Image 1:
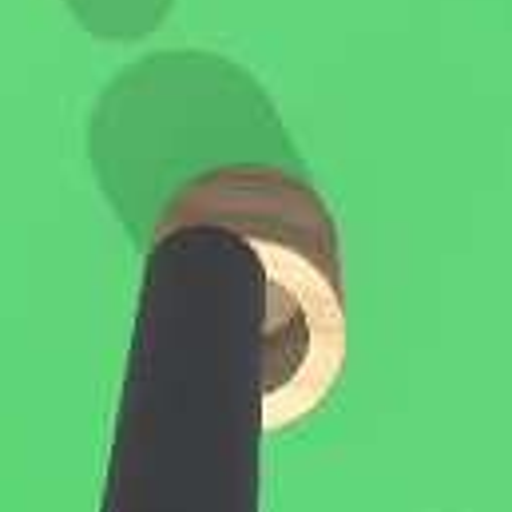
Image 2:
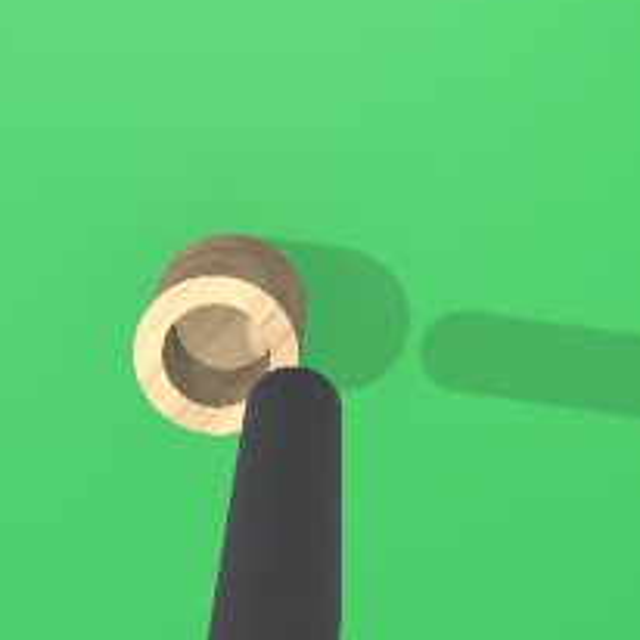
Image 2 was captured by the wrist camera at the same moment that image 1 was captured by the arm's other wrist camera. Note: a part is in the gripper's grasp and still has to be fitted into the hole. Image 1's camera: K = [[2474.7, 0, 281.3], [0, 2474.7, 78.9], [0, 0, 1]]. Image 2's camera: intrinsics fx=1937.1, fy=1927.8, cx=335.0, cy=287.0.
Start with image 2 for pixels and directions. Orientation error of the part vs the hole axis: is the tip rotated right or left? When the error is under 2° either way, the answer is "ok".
ok

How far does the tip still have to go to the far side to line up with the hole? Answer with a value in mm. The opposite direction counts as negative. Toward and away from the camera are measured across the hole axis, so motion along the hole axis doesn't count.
-0.7

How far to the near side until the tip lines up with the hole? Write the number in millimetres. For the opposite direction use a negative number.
+0.7
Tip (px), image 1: [204, 283]
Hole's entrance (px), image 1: [240, 336]
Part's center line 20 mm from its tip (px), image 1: [192, 396]
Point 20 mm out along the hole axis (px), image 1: [235, 454]
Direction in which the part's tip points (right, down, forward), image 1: [0.01, -0.25, 0.97]
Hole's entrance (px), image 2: [216, 355]
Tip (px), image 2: [293, 412]
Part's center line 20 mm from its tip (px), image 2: [286, 496]
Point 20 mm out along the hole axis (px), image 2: [195, 426]
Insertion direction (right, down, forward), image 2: [0.02, -0.25, 0.97]
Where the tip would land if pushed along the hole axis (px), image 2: [297, 381]
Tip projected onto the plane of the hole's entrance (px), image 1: [208, 239]
